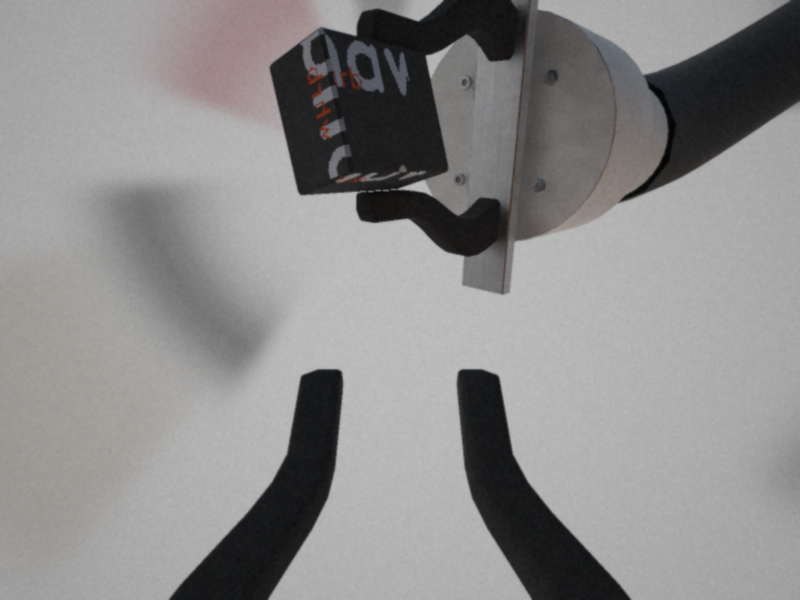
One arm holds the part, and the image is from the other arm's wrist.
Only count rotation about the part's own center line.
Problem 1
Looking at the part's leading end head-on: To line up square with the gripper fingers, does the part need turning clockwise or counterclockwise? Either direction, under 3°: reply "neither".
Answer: clockwise

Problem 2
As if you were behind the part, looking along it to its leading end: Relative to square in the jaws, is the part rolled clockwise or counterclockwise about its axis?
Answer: clockwise

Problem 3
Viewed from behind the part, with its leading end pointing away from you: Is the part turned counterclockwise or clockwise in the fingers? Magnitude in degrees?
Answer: 18.5° clockwise
